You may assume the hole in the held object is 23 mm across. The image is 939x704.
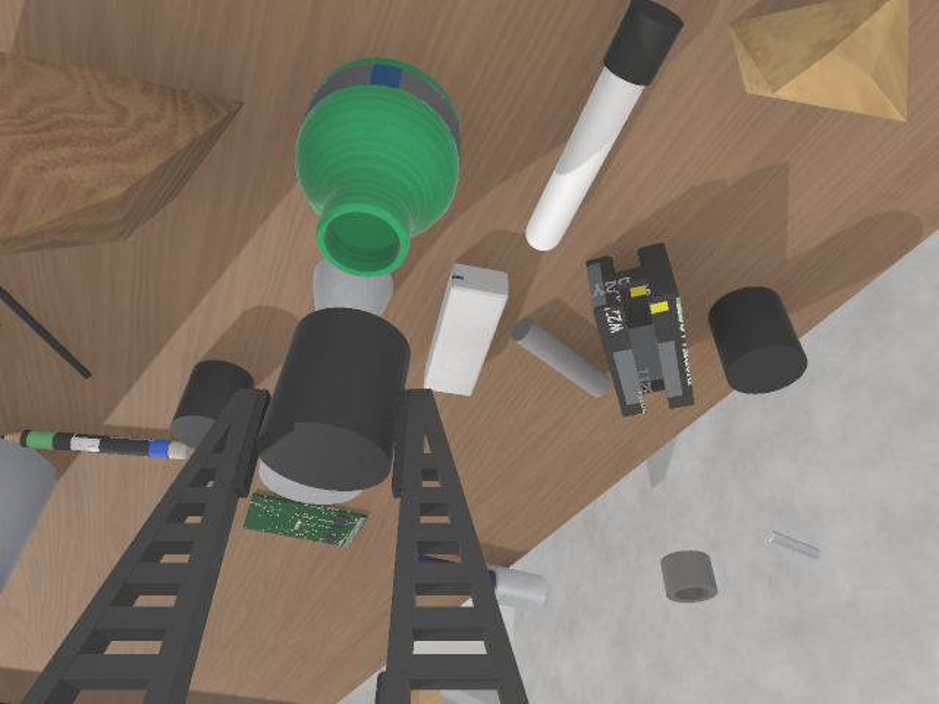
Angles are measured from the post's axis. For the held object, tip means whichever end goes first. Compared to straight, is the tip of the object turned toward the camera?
Yes
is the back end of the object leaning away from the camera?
yes
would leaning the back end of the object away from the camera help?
no
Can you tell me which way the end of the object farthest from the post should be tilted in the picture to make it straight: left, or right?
Right
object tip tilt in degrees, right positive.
3
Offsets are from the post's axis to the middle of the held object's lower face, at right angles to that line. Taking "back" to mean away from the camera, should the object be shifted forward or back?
forward
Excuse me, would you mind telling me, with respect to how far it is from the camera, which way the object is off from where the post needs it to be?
Too far from the camera
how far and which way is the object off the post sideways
2.5 mm right
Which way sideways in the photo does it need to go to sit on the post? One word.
left
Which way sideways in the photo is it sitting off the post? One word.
right
